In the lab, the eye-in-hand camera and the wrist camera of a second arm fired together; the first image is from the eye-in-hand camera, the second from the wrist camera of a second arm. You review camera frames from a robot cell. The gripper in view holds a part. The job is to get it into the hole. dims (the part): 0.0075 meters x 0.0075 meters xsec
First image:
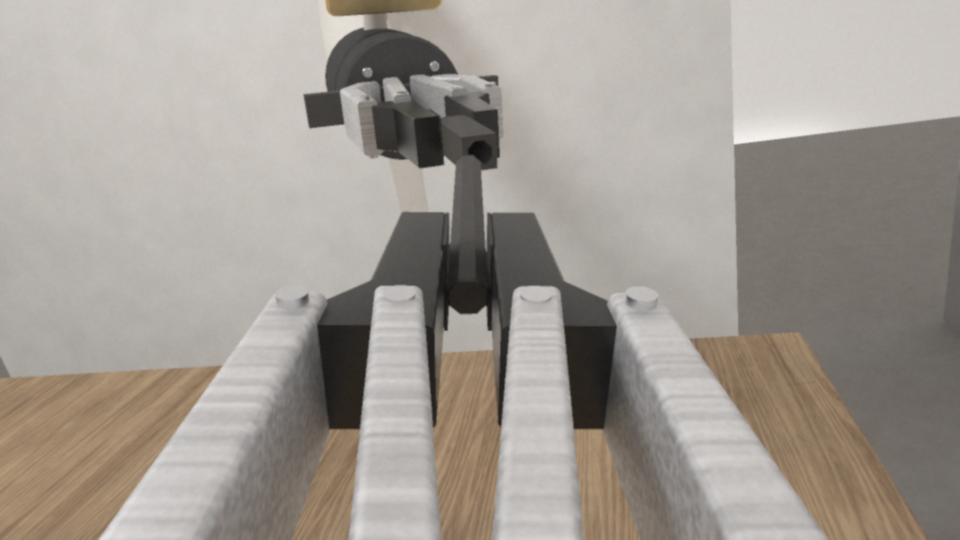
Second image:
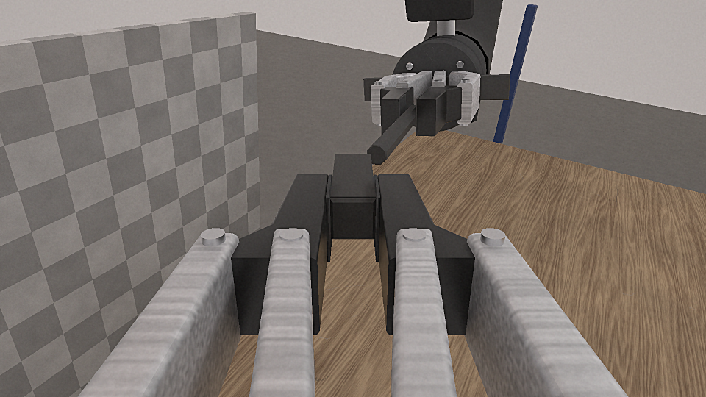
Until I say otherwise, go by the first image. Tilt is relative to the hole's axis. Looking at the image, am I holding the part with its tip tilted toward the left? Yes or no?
No

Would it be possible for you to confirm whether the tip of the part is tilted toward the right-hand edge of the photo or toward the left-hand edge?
It is tilted toward the right-hand edge.

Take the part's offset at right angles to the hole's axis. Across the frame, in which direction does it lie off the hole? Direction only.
left

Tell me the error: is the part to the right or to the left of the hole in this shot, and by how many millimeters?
To the left, 8.6 millimeters

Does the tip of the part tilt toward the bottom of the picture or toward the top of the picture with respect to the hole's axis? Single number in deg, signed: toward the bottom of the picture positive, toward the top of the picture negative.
-3

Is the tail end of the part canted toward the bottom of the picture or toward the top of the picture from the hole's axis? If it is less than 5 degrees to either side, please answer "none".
none
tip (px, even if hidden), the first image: (468,167)
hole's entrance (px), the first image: (479,153)
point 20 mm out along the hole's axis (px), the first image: (499,167)
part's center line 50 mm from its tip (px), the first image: (468,230)
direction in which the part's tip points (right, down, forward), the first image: [-0.02, -0.44, 0.90]
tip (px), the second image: (376,155)
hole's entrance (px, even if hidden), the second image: (352,170)
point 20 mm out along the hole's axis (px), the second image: (352,152)
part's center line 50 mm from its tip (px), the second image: (402,125)
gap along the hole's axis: 15.9 mm
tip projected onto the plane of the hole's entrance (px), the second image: (378,169)
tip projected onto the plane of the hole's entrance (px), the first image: (454,156)

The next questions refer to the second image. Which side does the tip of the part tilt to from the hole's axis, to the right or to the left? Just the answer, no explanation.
left

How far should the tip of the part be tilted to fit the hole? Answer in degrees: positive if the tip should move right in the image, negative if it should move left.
+16°

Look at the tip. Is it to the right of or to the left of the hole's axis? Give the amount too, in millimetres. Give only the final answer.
right, 8.6 mm

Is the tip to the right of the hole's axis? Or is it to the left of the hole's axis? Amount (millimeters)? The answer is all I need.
right, 8.6 mm
